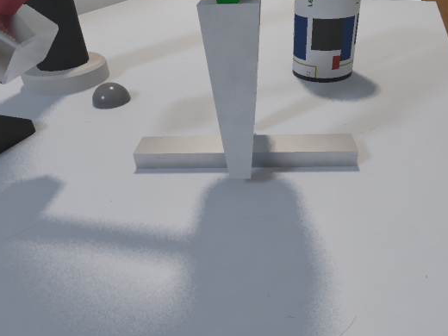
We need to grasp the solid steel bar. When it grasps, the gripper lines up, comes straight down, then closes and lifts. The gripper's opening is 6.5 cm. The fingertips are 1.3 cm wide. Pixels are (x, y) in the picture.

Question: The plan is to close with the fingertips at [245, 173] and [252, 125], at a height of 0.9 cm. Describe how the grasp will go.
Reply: It's held firmly, and lifts cleanly.
